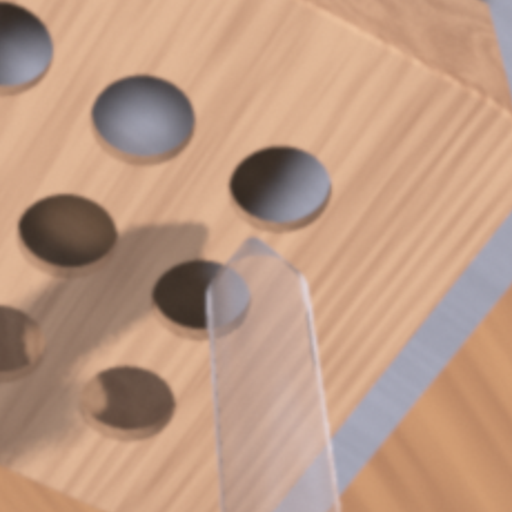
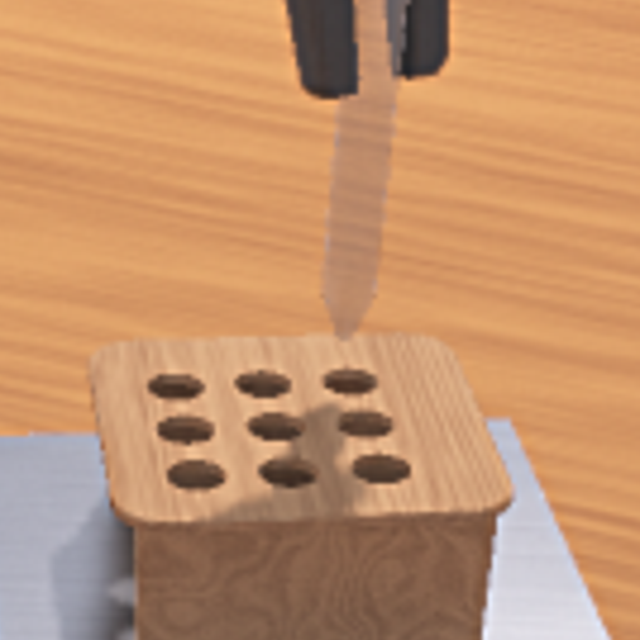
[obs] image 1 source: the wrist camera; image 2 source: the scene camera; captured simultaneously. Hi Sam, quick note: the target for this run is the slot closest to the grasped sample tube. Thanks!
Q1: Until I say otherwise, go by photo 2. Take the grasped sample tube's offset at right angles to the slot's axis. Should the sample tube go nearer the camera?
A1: No

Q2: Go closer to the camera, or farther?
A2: Farther.

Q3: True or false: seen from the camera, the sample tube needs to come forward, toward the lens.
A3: False

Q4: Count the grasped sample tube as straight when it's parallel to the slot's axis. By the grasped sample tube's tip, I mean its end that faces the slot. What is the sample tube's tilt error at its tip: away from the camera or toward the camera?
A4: The tip is off by 2° toward the camera.

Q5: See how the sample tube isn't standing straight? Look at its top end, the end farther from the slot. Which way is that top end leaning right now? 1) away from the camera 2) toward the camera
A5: 1

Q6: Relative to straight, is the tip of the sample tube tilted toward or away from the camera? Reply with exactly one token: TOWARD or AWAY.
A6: TOWARD

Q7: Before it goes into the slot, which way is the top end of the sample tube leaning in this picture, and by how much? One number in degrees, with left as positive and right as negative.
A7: -2°

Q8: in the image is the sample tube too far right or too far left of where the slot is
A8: too far left

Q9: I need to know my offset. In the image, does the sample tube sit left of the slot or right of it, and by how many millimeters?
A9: Left of it, 1 mm

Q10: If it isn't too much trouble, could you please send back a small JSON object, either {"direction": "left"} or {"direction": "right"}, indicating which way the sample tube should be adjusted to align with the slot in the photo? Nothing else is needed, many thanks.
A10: {"direction": "right"}
